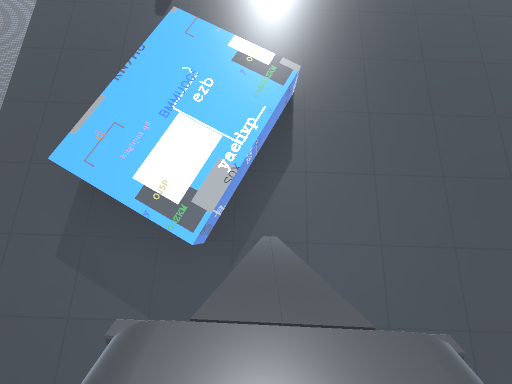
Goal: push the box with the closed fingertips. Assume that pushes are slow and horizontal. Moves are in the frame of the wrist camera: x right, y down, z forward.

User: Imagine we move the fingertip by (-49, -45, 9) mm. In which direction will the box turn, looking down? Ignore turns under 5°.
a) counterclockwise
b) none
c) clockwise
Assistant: c

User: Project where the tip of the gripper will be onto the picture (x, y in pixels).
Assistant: (197, 171)
